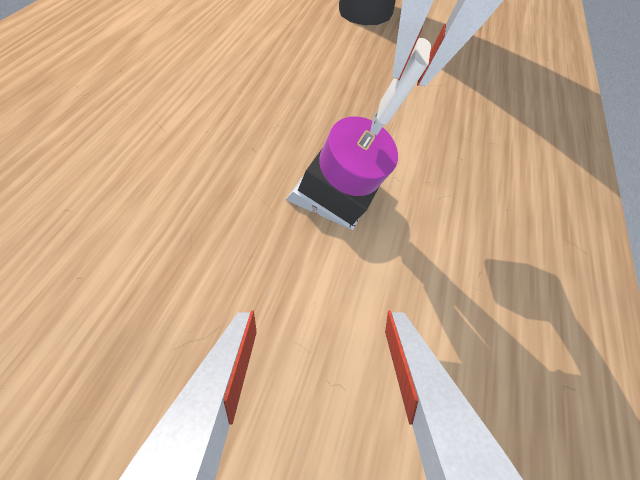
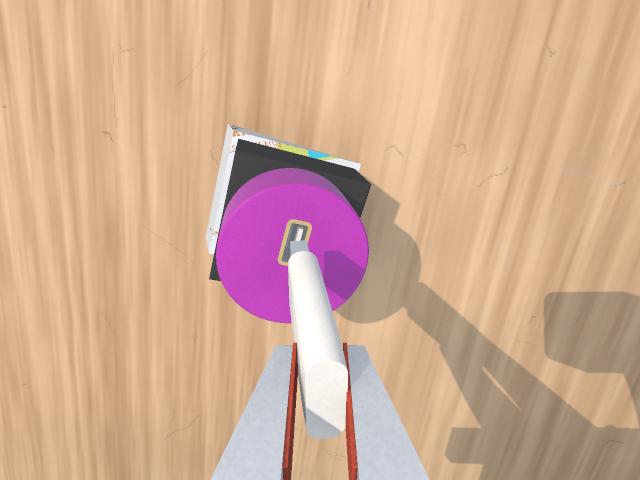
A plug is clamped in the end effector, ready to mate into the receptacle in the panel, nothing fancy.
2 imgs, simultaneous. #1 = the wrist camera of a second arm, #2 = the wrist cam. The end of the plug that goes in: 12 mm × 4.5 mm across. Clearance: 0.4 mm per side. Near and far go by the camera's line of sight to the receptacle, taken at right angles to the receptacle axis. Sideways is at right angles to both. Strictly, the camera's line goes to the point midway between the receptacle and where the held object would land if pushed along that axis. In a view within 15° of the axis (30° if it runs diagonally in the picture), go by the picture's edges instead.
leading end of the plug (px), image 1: (374, 126)
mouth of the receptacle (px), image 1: (366, 139)
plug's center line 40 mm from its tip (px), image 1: (411, 70)
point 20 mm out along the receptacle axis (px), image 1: (380, 117)
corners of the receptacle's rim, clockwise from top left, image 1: (366, 131), (373, 136), (365, 148), (358, 143)
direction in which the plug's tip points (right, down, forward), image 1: [-0.25, 0.32, 0.91]
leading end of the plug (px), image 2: (298, 260)
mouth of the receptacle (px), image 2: (294, 243)
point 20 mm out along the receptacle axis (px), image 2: (301, 273)
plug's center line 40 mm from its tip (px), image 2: (318, 360)
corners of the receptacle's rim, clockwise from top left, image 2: (291, 222), (308, 226), (297, 264), (281, 261)
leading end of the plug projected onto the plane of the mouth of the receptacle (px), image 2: (294, 243)
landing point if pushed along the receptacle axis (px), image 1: (366, 139)

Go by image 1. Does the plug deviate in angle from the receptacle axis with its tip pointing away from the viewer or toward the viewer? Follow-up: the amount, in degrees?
away, 3°

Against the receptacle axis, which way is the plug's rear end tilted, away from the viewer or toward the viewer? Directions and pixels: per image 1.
toward

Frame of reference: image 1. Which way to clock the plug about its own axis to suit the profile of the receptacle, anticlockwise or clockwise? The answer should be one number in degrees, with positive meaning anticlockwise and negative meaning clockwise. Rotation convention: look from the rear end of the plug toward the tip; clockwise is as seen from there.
-16

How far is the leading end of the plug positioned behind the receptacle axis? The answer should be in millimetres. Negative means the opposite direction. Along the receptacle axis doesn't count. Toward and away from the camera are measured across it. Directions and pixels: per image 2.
-0.2
